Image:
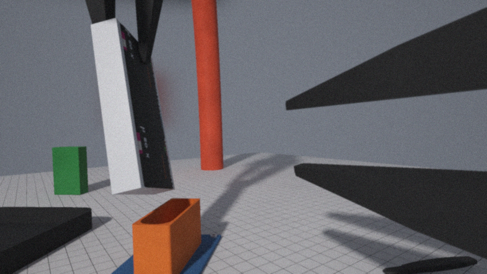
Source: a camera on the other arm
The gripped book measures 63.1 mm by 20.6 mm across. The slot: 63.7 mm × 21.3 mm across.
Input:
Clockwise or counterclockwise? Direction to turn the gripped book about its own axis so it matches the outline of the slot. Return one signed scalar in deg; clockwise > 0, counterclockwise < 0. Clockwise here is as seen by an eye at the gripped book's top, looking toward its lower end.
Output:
+3
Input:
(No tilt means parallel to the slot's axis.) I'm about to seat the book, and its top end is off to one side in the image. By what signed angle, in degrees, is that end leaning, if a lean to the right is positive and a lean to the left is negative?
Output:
-7°
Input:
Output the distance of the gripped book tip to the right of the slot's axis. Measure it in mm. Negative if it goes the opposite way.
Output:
-15.1
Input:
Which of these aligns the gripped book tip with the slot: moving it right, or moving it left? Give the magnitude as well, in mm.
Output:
right, 15.1 mm
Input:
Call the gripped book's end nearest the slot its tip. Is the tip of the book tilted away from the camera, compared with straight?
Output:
No
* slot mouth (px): (170, 209)
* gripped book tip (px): (148, 191)
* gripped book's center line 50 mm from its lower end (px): (138, 125)
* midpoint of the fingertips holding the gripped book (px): (127, 64)
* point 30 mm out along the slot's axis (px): (169, 168)
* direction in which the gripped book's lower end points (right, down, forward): [0.22, 0.95, -0.21]
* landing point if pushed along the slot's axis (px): (149, 211)
